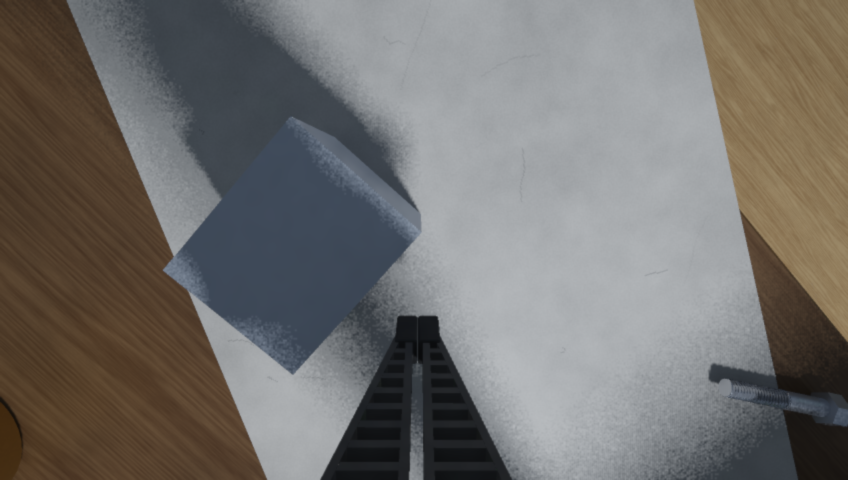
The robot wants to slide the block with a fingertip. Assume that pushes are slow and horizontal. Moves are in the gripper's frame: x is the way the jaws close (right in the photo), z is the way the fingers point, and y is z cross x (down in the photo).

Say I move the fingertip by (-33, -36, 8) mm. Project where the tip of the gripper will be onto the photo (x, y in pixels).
(338, 241)

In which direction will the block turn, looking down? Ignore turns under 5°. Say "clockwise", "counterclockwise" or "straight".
counterclockwise
